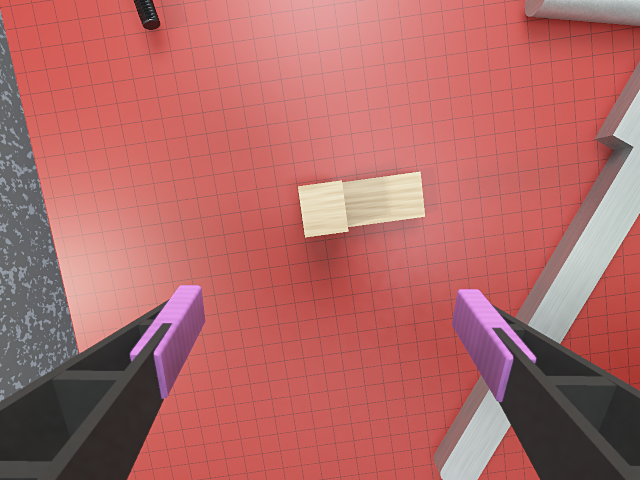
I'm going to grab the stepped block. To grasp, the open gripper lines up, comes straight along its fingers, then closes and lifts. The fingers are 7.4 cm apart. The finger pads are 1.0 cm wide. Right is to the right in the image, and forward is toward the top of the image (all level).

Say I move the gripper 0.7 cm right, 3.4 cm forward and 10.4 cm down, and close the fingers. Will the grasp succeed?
Yes.

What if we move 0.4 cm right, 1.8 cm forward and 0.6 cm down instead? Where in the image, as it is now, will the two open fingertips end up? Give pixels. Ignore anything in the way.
(222, 241) and (463, 245)

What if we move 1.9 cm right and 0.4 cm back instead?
(269, 316) and (517, 319)
